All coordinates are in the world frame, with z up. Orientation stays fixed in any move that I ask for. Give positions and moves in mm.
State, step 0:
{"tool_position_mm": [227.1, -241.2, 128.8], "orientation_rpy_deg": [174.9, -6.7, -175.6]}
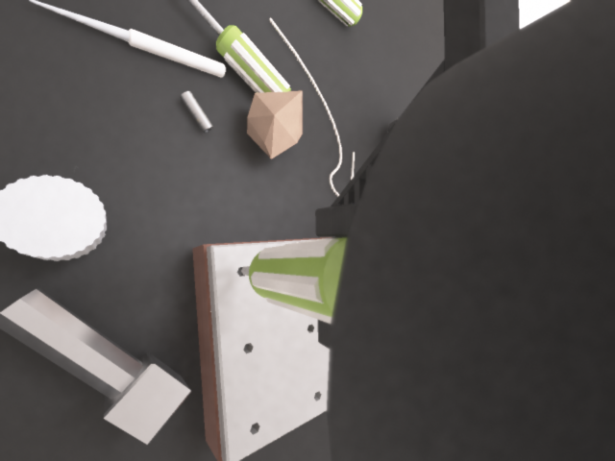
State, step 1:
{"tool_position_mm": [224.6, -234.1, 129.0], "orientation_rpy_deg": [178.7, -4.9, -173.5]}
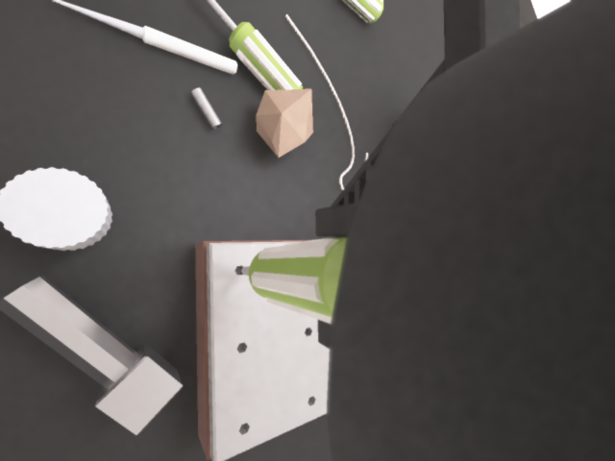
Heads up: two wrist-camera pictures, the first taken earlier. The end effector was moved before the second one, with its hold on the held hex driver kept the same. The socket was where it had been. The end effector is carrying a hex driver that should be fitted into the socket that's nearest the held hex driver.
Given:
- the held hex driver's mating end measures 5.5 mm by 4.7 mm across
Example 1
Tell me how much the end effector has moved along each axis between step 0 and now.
[-2.5, 7.1, 0.2]
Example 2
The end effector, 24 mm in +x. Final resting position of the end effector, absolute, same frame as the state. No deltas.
[248.6, -234.1, 129.0]
